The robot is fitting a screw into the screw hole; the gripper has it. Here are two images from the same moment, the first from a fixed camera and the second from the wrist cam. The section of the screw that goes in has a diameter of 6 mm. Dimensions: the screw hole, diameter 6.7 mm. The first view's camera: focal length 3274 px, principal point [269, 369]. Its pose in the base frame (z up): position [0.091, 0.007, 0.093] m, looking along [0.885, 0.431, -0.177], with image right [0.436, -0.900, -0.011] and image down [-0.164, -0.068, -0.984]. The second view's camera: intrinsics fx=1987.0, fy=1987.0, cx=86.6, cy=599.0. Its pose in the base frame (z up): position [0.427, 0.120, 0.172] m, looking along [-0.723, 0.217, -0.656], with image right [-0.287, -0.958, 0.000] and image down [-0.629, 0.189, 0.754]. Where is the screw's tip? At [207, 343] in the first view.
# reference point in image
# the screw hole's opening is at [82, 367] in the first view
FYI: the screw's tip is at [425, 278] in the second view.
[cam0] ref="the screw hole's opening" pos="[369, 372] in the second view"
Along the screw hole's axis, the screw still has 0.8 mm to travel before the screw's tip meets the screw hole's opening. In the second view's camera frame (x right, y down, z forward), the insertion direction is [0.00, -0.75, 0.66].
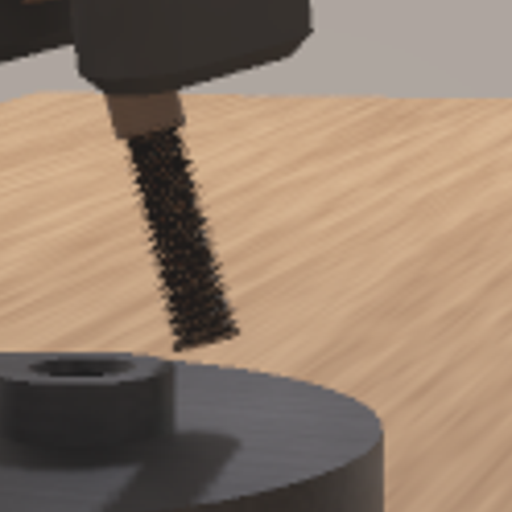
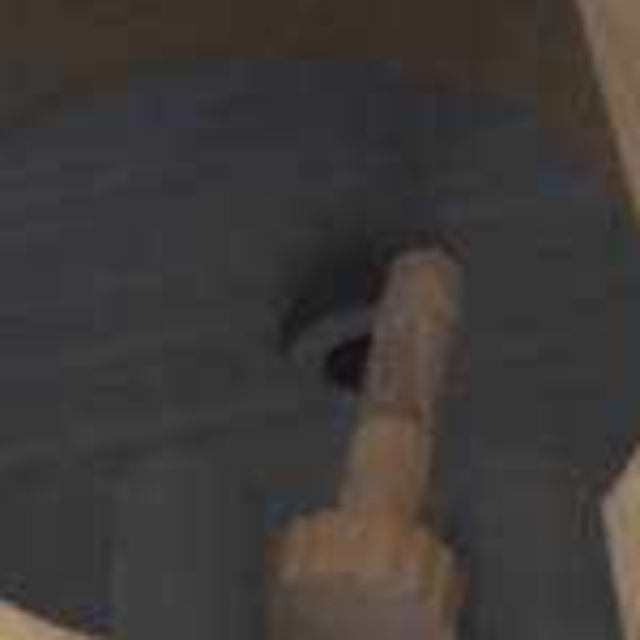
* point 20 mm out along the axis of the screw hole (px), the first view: [76, 114]
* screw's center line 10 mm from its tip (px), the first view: [175, 222]
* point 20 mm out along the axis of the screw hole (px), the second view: [393, 547]
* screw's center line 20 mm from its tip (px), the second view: [387, 468]
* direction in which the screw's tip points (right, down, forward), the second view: [0.24, -0.79, 0.56]
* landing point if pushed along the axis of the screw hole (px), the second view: [424, 271]
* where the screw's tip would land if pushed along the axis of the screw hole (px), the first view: [207, 353]
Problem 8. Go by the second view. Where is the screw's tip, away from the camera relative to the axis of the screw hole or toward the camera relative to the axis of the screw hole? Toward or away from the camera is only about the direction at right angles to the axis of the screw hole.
toward
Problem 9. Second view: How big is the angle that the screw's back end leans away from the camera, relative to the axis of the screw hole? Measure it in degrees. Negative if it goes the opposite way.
+2
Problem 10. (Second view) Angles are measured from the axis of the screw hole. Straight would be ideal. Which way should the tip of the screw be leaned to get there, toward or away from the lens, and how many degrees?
Away from the lens, 2°
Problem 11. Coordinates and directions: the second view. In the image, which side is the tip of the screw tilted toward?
Right
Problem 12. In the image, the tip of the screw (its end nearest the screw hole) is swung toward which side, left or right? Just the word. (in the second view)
right
